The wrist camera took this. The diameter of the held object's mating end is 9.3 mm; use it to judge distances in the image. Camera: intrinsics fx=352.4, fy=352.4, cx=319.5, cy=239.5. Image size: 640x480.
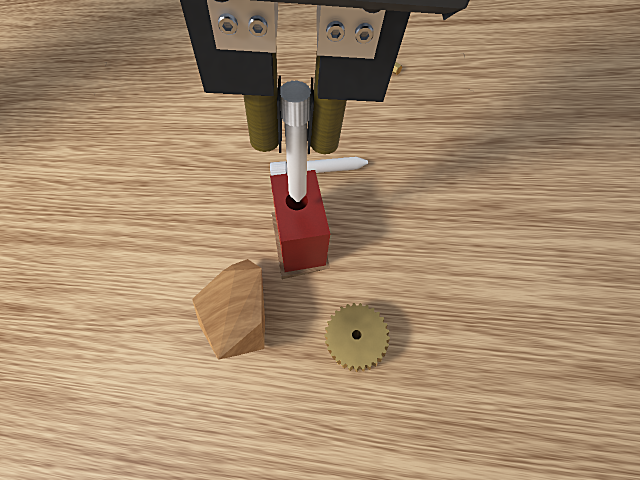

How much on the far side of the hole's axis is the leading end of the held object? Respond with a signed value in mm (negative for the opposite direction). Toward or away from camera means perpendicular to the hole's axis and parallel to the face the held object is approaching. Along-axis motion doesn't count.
-5.5
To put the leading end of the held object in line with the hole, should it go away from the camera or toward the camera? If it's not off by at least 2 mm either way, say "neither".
Away
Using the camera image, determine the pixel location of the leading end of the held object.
[297, 200]
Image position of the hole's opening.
[296, 200]
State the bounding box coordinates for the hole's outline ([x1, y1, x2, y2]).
[285, 191, 307, 210]
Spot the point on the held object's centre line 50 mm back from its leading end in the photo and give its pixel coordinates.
[296, 134]
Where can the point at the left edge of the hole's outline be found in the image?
[285, 201]
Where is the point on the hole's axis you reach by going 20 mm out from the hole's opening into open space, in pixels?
[296, 179]
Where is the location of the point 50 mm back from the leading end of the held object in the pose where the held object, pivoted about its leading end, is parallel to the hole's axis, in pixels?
[296, 134]
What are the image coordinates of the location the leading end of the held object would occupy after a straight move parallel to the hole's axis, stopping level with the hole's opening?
[298, 208]
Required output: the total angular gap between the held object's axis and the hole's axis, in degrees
0°
